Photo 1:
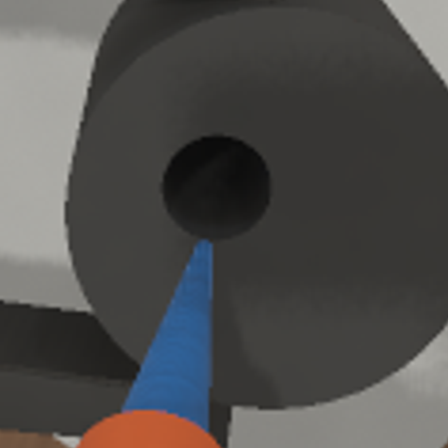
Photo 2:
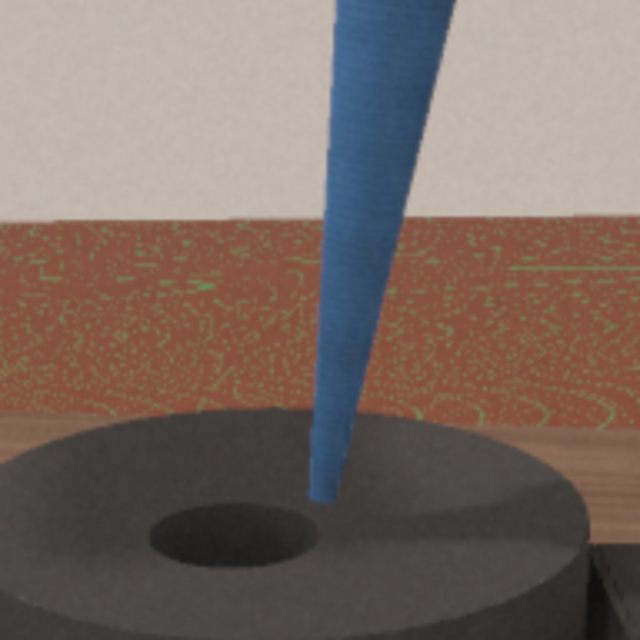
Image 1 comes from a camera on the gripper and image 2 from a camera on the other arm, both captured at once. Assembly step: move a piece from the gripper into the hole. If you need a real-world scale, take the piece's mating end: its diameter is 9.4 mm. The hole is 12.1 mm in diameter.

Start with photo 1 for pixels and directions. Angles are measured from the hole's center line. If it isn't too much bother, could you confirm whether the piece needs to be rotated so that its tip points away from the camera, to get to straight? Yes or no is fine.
Yes

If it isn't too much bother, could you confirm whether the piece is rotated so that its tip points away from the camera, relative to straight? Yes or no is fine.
No

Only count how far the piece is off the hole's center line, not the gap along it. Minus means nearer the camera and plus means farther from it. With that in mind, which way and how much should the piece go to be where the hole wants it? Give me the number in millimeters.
-6 mm

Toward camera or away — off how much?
6 mm away from the camera.

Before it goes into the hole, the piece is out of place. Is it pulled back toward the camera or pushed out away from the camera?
Pushed out

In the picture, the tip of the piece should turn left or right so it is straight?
left

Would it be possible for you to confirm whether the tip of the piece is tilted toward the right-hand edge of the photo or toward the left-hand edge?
It is tilted toward the right-hand edge.

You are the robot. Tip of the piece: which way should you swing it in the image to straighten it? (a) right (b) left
b

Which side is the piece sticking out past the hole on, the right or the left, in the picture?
left

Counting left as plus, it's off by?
2 mm

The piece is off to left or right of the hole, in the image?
Left
